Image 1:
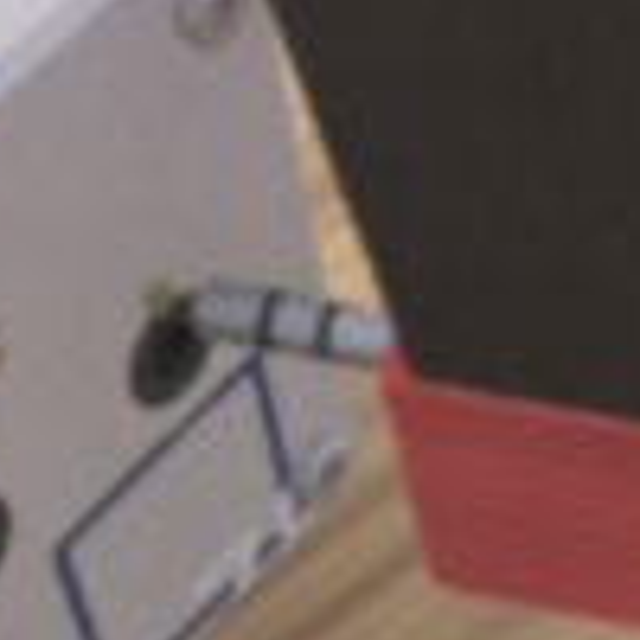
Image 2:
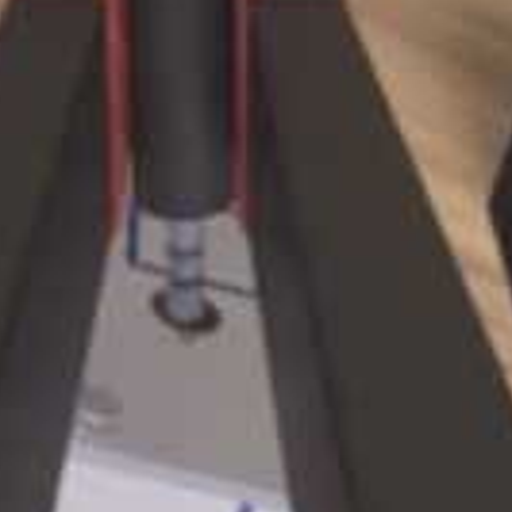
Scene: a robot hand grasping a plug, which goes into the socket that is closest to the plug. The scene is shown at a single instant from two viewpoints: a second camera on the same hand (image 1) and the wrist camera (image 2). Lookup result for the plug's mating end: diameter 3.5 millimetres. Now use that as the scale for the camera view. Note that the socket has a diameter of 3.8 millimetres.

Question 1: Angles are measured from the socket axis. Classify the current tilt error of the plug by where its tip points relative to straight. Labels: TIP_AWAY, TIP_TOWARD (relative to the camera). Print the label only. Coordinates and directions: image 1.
TIP_TOWARD
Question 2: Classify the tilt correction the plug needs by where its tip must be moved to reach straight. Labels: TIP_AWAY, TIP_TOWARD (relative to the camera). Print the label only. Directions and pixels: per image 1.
TIP_AWAY
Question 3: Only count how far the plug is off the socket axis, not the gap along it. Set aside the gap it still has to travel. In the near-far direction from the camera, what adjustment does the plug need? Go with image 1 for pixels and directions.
Move it farther from the camera.
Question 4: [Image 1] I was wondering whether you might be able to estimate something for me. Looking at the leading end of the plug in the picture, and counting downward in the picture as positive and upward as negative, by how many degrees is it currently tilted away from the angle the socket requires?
+17.0°
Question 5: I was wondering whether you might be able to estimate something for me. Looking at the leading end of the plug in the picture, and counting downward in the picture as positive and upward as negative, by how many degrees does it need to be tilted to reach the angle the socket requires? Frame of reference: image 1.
-17.0°
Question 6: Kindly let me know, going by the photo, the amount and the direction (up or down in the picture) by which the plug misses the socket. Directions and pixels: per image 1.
Up, 3.0 mm
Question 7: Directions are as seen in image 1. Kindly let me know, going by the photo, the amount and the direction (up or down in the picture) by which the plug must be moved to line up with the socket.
Down, 3.0 mm
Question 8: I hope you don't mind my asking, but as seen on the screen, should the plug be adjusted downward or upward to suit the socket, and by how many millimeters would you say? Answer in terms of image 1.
Downward, 3.0 mm
